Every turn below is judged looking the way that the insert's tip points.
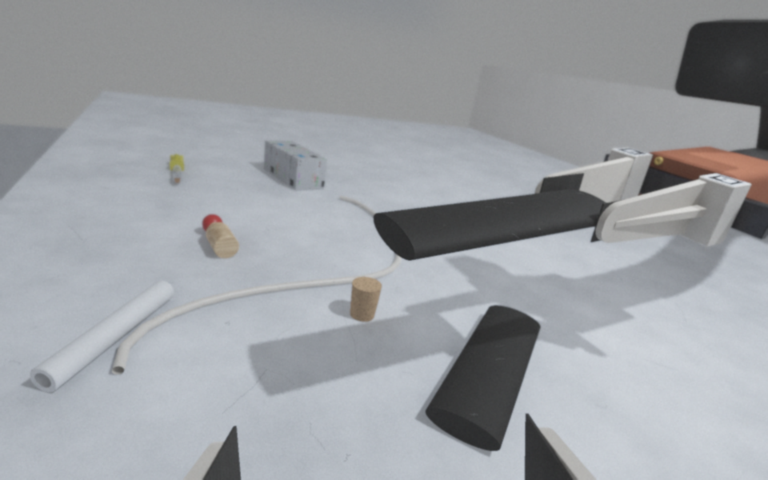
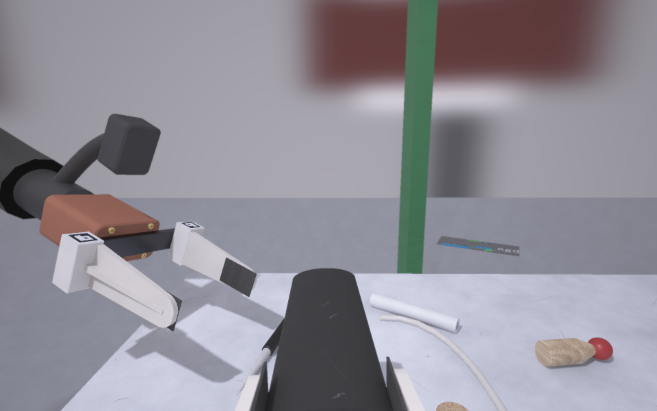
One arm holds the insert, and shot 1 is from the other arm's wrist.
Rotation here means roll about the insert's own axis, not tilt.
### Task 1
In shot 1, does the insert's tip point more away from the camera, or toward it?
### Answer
Toward
